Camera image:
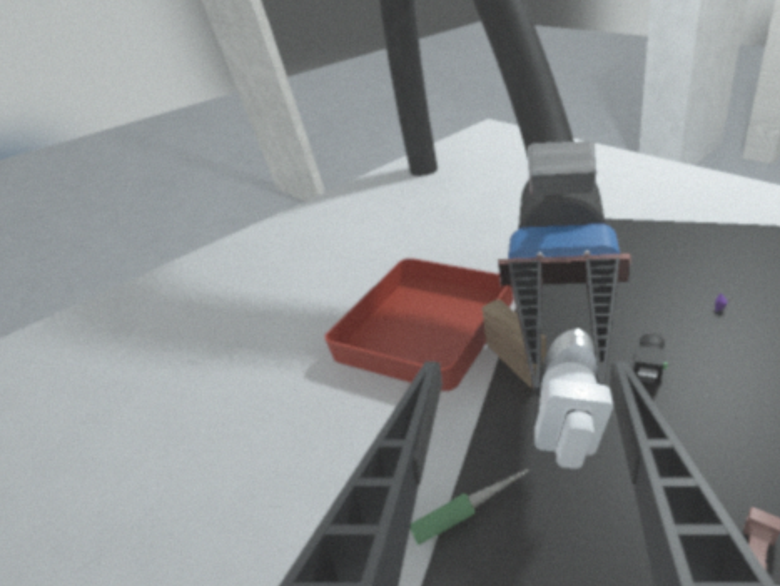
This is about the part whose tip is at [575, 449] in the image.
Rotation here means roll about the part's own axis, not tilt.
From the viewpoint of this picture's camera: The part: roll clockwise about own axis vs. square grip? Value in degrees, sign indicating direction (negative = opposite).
+13.6
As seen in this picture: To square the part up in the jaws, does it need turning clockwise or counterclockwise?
Counterclockwise
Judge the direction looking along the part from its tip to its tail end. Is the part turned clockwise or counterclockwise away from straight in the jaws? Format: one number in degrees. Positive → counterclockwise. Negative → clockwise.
-13.6
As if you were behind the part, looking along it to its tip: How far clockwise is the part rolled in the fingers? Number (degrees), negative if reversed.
-13.6
